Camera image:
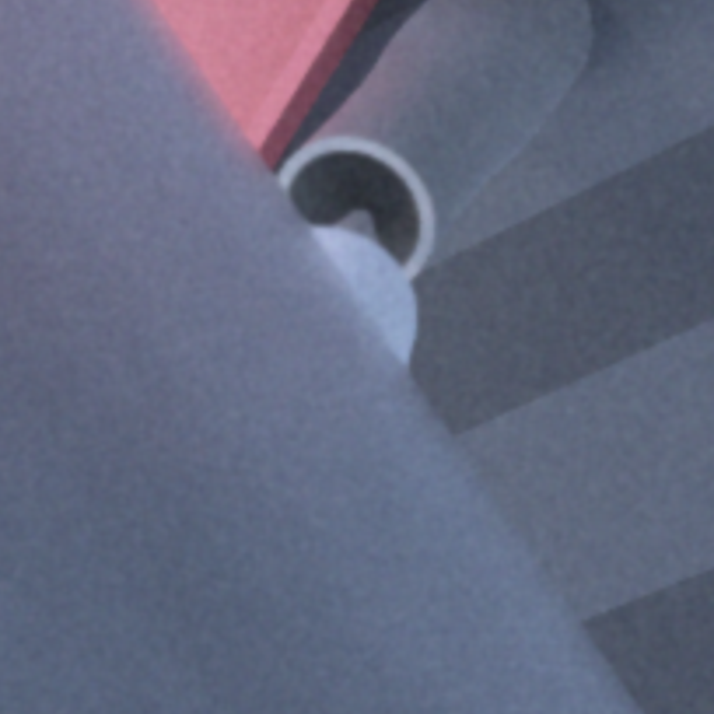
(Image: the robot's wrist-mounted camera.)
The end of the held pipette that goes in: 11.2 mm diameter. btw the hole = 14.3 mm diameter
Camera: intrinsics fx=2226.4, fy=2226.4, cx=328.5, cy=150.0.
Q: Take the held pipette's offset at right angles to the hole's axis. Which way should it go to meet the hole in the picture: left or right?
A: Left

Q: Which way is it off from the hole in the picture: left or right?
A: Right

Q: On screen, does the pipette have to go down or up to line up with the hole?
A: Down

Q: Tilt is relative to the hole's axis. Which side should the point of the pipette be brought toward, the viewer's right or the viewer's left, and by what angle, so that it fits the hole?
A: The viewer's right, 9°

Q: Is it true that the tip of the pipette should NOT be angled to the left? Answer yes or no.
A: yes
